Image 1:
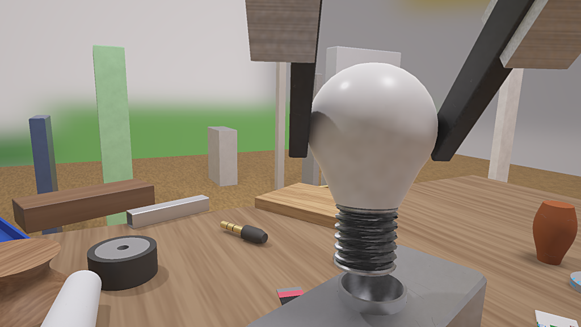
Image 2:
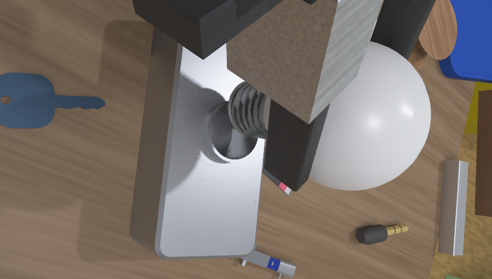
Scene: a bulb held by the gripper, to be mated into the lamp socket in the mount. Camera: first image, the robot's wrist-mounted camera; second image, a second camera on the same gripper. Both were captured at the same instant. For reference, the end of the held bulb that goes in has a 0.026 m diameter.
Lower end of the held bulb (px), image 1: [363, 265]
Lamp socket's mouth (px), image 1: [372, 284]
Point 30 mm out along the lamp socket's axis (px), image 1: [376, 219]
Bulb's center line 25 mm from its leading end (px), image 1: [366, 205]
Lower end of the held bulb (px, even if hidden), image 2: [249, 107]
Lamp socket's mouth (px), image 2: [235, 131]
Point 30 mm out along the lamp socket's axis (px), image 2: [272, 129]
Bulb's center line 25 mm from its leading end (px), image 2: [286, 110]
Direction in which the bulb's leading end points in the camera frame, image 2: [-0.60, -0.11, 0.79]
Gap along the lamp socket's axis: 1.29 cm
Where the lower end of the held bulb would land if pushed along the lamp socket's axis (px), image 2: [234, 109]
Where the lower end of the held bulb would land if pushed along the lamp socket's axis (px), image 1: [362, 294]

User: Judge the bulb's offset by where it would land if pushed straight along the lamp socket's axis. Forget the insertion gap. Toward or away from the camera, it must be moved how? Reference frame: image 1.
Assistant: Away from the camera

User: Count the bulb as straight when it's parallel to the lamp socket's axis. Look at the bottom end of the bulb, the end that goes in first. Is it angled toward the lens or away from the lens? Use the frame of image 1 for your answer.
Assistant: toward

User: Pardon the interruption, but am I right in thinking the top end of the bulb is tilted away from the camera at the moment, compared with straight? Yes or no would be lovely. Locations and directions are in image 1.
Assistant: Yes

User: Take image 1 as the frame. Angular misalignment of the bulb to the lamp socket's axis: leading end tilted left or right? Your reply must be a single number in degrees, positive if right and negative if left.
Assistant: +1

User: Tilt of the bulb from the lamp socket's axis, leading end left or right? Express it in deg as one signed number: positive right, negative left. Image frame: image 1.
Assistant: +1

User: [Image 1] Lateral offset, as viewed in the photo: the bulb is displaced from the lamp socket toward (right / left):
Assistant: Left

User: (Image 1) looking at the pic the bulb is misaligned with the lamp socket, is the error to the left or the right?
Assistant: to the left
